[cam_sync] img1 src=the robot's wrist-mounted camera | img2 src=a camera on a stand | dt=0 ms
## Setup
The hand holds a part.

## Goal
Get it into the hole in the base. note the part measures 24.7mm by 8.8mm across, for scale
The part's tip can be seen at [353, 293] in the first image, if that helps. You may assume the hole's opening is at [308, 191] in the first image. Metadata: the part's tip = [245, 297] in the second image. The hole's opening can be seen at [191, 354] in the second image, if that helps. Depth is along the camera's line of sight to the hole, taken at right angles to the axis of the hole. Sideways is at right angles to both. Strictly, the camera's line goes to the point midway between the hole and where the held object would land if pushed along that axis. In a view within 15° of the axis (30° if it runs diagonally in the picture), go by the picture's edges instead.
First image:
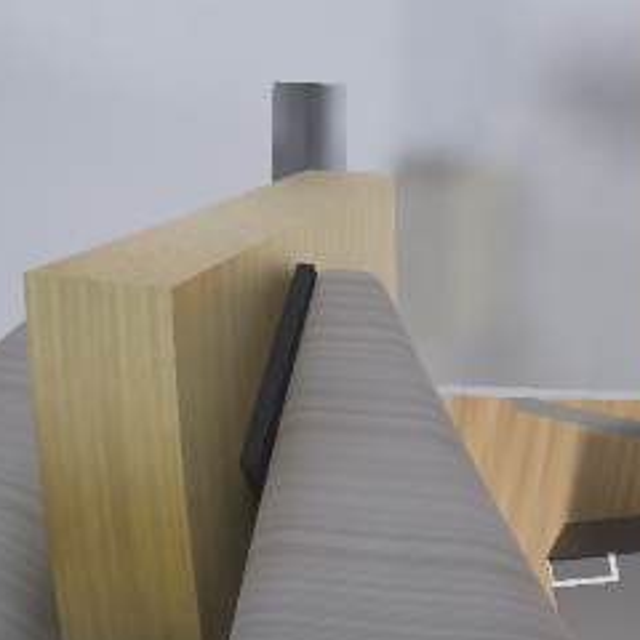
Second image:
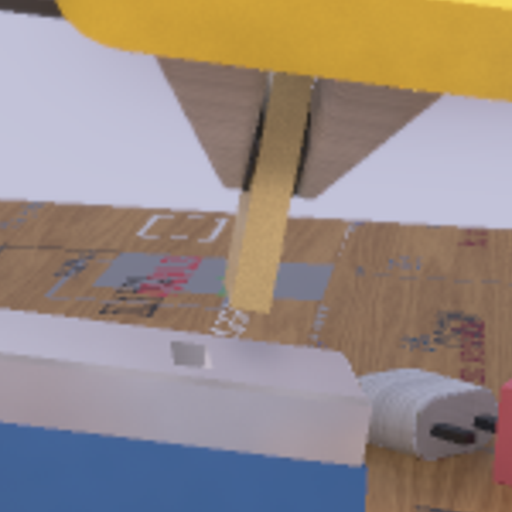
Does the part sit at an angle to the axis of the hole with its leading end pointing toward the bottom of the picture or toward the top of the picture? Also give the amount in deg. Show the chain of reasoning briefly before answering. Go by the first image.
Leading end at [353, 293]
50 mm back along its center line: [162, 458]
If it were straight, that would be at [137, 426]
The difference has a component of 38.7 px toward the bottom of the picture
At about 16.83 px/mm, that's 38.7 / 16.83 = 2.3 mm
Its tail end leans asin(2.3 / 50) = 3° that way, so its leading end points toward the top of the picture
Answer: Up, 3 degrees

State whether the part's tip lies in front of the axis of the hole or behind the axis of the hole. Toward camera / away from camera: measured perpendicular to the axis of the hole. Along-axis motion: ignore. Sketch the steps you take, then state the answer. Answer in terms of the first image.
The first image: leading end at [353, 293], hole at [308, 191]
The second image: leading end at [245, 297], hole at [191, 354]
Let g be the gap along the axis, d the offset away from the first image's camera, and s the offset downward in the first image
s ≈ 11.9 mm
In the first image it looks -1.4 mm out along the axis: 0.31 g + 0.94 d - 0.13 s = -1.4
In the second image it looks 14.8 mm out along the axis: 0.98 g - 0.11 d - 0.19 s = 14.8
Solving: g = 16.8 mm, d = -5.4 mm
Answer: In front

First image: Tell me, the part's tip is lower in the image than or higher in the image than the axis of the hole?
Lower
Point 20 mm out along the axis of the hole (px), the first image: [248, 207]
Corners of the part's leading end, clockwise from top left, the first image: [308, 169], [394, 172], [400, 413], [315, 407]
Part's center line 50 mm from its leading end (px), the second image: [286, 79]
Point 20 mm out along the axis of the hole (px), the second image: [203, 271]
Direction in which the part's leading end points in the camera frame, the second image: [-0.16, 0.93, 0.32]
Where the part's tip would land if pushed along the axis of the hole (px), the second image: [235, 368]
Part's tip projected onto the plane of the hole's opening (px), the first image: [391, 269]

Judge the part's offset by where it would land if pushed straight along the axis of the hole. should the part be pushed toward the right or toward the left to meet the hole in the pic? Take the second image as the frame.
toward the left
